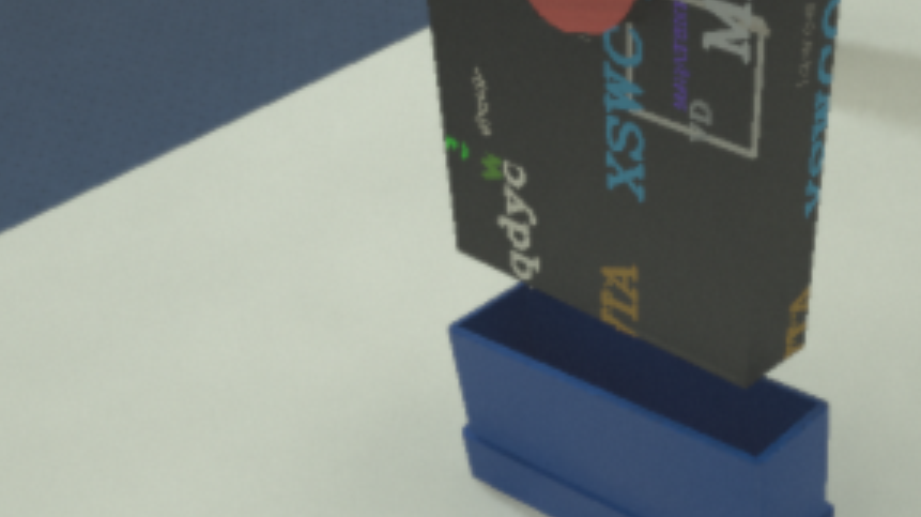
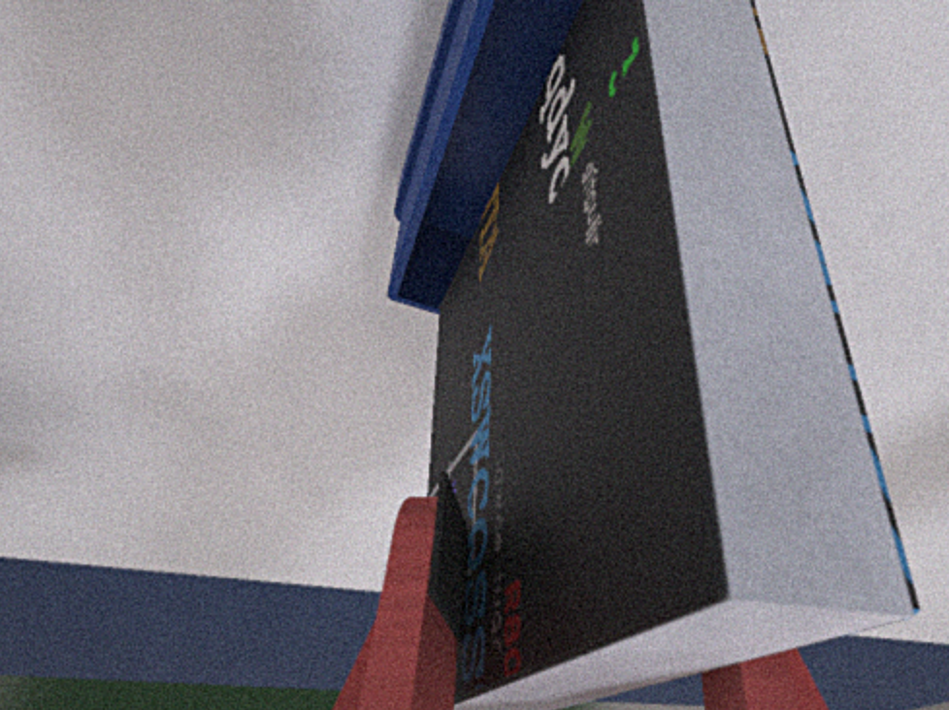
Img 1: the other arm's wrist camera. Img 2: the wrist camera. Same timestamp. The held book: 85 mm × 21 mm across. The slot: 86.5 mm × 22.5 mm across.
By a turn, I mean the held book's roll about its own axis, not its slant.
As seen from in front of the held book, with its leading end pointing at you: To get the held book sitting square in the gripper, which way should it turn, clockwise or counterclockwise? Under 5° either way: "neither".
clockwise

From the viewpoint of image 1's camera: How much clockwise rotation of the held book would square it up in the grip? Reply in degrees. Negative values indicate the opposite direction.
-26.9

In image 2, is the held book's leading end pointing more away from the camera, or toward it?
away
